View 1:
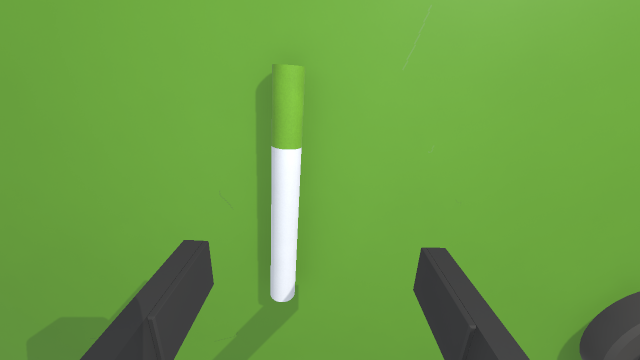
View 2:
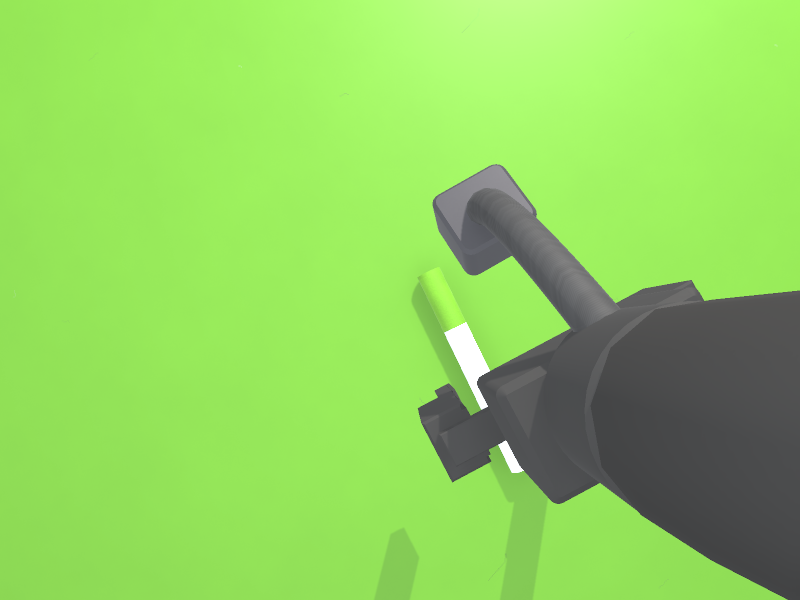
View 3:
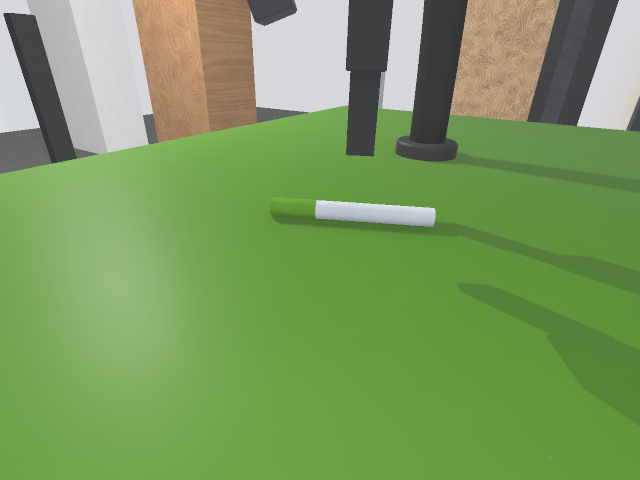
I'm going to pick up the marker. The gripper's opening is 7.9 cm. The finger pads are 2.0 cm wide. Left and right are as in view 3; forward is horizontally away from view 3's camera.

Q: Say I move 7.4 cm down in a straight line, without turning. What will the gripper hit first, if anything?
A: The table
